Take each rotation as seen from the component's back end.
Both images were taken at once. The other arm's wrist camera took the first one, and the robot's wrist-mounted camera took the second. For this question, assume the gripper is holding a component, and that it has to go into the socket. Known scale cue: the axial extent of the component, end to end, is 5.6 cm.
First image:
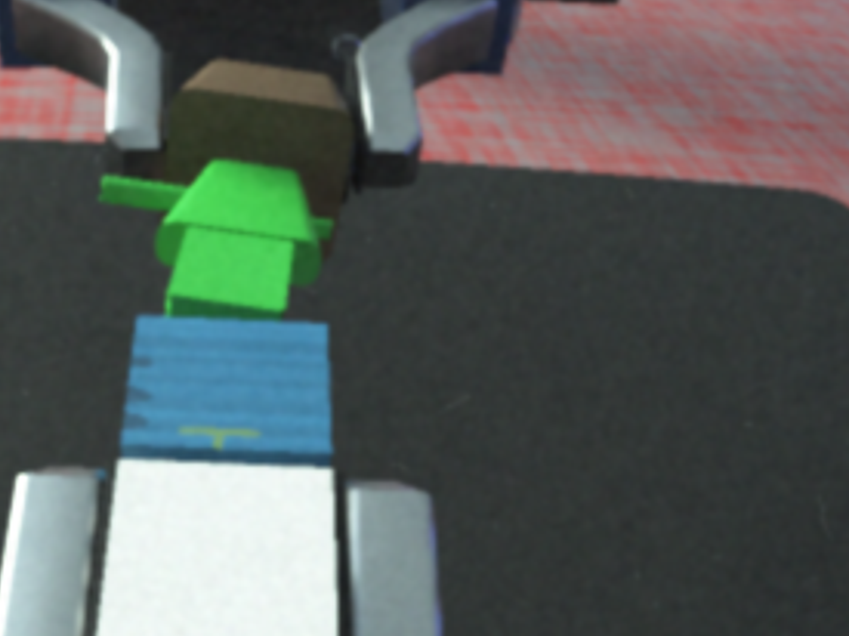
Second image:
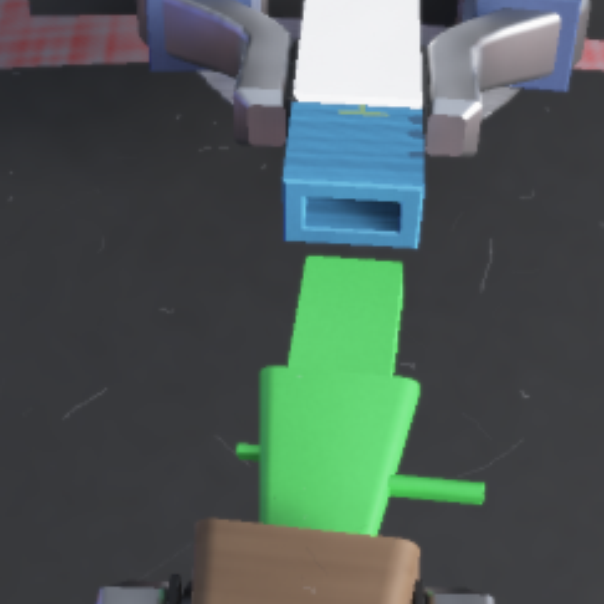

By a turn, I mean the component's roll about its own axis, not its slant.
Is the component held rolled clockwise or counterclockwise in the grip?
counterclockwise
